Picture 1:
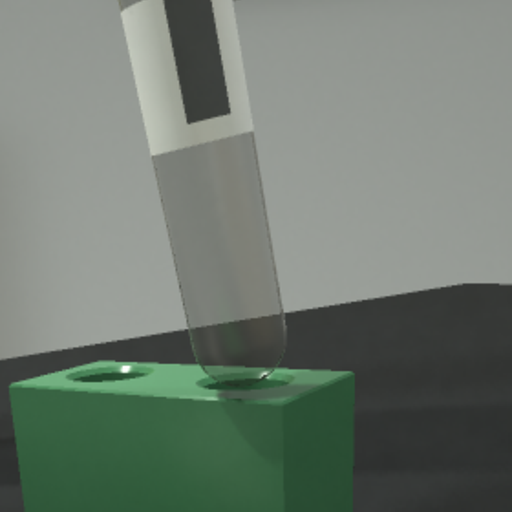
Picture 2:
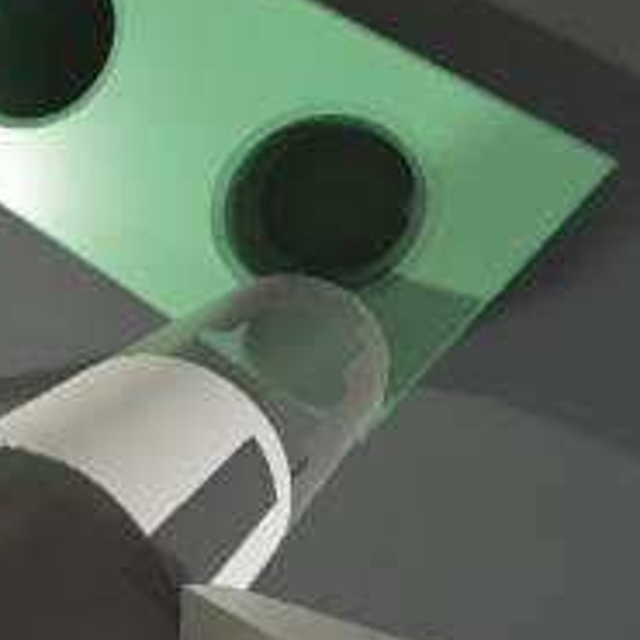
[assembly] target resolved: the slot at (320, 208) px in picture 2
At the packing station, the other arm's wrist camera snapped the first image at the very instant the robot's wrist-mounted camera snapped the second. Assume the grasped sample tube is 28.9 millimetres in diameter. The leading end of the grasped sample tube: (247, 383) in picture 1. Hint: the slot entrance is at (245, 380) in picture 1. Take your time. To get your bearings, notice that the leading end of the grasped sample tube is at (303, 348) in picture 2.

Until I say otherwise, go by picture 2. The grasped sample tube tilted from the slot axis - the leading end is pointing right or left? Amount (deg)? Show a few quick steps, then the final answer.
Leading end at (303, 348)
50 mm back along its center line: (207, 431)
If it were straight, that would be at (276, 406)
The difference has a component of 66.6 px left
At about 8.66 px/mm, that's 66.6 / 8.66 = 7.7 mm
Its tail end leans asin(7.7 / 50) = 9° that way, so its leading end points right
Final answer: 9 degrees right
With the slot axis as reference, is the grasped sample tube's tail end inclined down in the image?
yes
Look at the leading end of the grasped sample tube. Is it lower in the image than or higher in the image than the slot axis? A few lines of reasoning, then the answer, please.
Leading end at (303, 348), slot at (320, 208)
Gap along the axis ≈ 3.2 mm
Pushed straight in, it lands at (304, 345)
Its miss has a component of 138.4 px down in the image
Scale that way ≈ 6.09 px/mm
Offset = 138.4 / 6.09 = 22.7 mm
Final answer: lower
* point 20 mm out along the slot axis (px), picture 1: (243, 320)
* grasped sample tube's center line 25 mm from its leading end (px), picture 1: (232, 303)
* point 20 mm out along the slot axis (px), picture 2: (312, 211)
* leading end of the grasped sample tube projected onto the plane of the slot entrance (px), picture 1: (247, 393)
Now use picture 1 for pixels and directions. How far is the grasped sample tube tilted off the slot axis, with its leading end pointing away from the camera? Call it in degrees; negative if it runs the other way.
5
